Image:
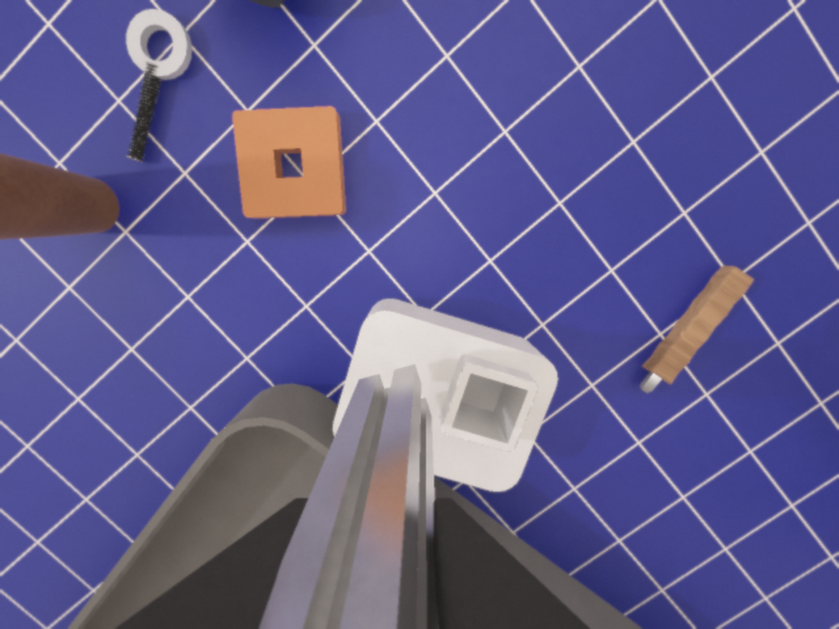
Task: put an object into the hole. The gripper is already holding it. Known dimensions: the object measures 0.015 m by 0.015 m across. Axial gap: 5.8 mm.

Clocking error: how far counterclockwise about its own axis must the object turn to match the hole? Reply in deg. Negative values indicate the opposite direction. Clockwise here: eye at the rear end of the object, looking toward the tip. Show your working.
Across its tip, its midline runs from (368,405) to (423,390)
Matched to the hole, that would run from (367,389) to (423,406)
So it's rolled about 34° counterclockwise
Answer: -34

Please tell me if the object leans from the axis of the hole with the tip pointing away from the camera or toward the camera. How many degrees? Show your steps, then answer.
If it were straight, the object would be seen about 24° from end-on
It's seen about 26° from end-on
Its rear end leans 26 - 24 = 2° away from the camera, so its tip points toward the camera
Answer: Toward, 2°

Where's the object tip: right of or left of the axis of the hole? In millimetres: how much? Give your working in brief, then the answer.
Tip at (395,398), hole at (489,409)
Gap along the axis ≈ 5.8 mm
Pushed straight in, it lands at (396,389)
Its miss has a component of 88.1 px left
Scale that way ≈ 3.67 px/mm
Offset = 88.1 / 3.67 = 24.0 mm
Answer: Left, 24.0 mm

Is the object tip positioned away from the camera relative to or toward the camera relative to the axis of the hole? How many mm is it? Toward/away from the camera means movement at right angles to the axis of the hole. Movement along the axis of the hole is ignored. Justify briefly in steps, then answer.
Tip at (395,398), hole at (489,409)
Gap along the axis ≈ 5.8 mm
Pushed straight in, it lands at (396,389)
Its miss has a component of 34.4 px toward the camera
Scale that way ≈ 3.45 px/mm
Offset = 34.4 / 3.45 = 10.0 mm
Answer: Toward, 10.0 mm

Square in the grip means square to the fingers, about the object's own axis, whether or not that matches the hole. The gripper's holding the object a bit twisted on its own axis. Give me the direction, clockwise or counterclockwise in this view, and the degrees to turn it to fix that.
Clockwise, 17°

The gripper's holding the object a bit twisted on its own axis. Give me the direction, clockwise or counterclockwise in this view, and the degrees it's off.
Counterclockwise, 17°

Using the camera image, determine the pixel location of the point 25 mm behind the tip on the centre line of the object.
(386,454)

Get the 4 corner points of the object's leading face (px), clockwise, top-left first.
(358,379), (415,363), (431,416), (376,430)

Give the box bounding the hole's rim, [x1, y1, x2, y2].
[451, 373, 528, 443]

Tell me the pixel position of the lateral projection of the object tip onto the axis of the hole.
(493,418)
